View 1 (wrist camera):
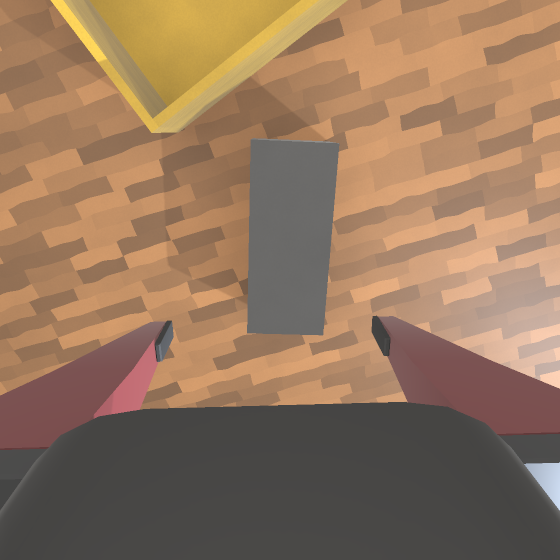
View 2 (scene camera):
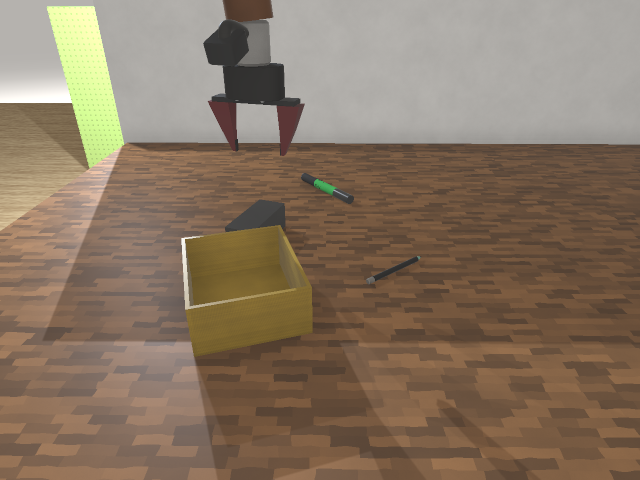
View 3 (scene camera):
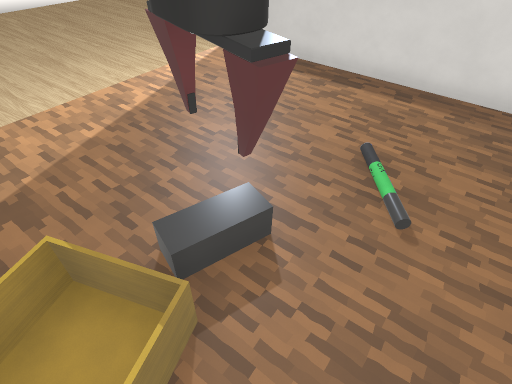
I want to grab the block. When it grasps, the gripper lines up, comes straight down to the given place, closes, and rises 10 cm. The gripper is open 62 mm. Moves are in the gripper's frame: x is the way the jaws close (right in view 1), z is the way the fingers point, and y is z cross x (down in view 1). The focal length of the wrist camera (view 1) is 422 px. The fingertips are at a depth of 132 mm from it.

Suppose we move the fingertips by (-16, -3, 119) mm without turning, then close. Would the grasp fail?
Yes
